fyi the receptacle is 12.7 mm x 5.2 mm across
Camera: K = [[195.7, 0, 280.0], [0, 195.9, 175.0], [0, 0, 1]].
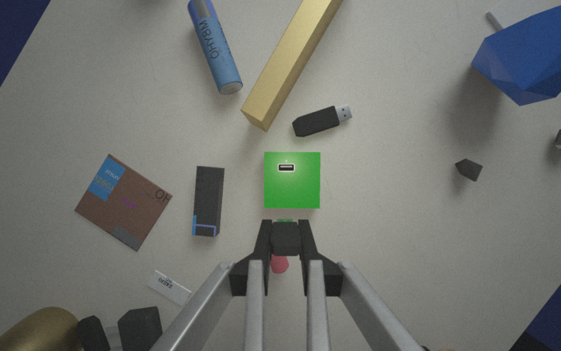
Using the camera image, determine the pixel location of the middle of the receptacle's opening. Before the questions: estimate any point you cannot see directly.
[286, 167]

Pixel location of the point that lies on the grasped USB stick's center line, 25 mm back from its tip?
[285, 233]

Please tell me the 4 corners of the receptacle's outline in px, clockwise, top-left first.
[278, 164], [294, 164], [294, 170], [278, 170]

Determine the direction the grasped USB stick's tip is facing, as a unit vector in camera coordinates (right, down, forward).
[0.01, -0.06, 1.00]

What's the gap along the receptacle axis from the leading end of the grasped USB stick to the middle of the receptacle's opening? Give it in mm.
Hard to tell when looking along the axis: probably 11 to 28 mm. A look from the side would help.

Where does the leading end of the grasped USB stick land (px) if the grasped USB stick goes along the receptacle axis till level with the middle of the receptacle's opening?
[284, 216]

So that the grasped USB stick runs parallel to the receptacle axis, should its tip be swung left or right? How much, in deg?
1° right

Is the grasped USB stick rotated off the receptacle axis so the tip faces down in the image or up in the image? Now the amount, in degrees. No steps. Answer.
1° up

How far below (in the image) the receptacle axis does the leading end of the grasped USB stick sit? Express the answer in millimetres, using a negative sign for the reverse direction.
40.7

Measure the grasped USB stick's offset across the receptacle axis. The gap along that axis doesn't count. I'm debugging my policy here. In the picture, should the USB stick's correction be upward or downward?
Upward
